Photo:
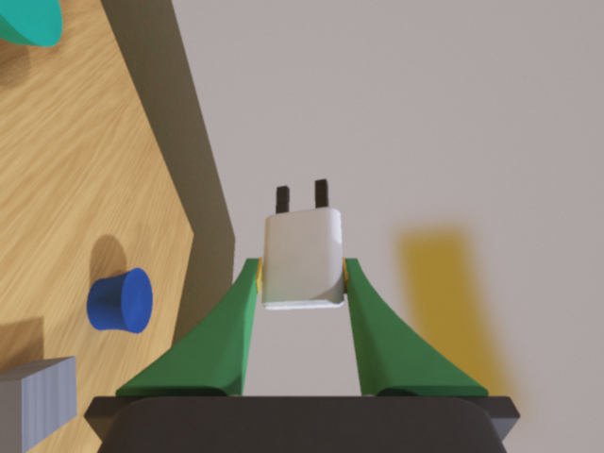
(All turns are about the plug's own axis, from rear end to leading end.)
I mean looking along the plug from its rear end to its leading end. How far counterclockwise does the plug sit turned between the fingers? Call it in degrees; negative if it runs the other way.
19
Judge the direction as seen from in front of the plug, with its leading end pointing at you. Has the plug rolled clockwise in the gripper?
Yes
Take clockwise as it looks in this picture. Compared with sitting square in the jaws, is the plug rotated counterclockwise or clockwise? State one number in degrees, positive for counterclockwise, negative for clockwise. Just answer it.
19
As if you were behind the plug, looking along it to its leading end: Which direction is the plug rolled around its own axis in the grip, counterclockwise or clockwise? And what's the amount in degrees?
Counterclockwise, 19°
